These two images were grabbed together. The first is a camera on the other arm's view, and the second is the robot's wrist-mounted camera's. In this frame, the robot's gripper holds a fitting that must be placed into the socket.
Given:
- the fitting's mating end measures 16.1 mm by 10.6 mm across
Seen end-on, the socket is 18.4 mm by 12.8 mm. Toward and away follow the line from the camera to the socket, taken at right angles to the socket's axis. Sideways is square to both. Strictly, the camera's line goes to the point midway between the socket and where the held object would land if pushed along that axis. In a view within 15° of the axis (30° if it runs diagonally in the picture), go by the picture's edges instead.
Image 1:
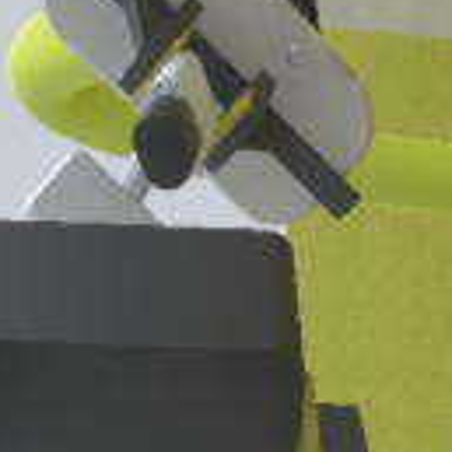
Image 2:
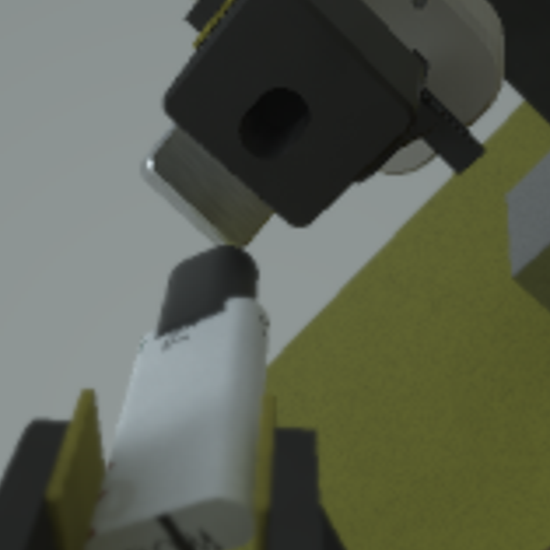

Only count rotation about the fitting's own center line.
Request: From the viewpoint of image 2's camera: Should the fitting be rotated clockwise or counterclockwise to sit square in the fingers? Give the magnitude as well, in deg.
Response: 25.9° clockwise

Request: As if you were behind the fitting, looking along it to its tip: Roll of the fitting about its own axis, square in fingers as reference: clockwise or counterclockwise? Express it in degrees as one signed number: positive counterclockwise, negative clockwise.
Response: 25.9

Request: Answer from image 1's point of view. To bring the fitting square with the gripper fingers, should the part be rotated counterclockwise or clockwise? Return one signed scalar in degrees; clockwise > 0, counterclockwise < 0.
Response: -25.9

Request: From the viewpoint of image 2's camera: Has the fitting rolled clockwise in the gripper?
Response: No
